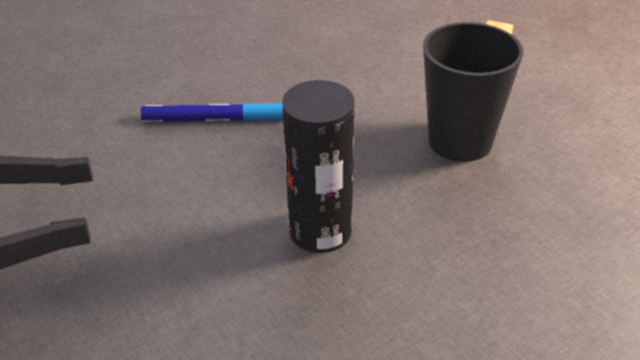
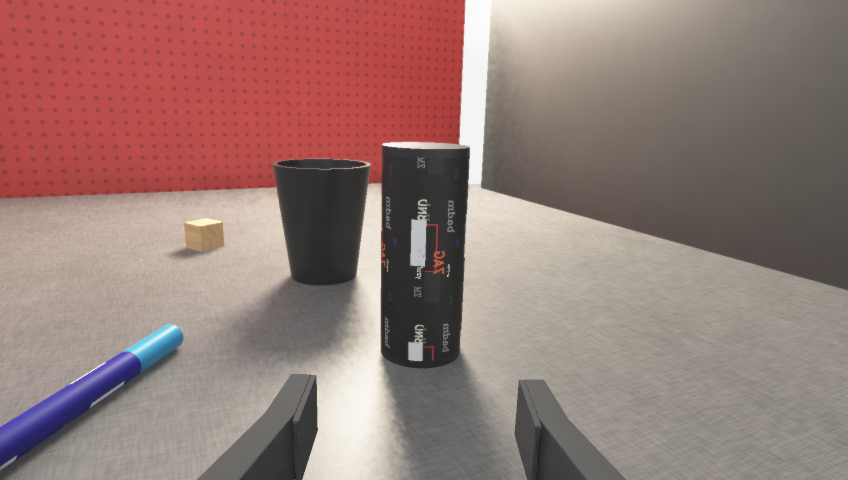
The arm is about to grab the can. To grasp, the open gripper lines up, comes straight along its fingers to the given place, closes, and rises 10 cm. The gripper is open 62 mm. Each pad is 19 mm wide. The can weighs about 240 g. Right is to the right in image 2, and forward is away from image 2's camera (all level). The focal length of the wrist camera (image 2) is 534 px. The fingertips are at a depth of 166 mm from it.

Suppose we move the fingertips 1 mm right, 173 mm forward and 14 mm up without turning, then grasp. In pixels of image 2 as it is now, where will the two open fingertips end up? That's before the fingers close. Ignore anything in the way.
(372, 231) and (472, 233)

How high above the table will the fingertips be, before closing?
81 mm

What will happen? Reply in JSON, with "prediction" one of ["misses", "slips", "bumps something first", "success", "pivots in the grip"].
{"prediction": "success"}

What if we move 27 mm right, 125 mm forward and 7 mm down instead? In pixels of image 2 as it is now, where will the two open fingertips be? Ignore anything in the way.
(412, 289) and (526, 292)

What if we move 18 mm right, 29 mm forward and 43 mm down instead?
(380, 463) and (541, 466)
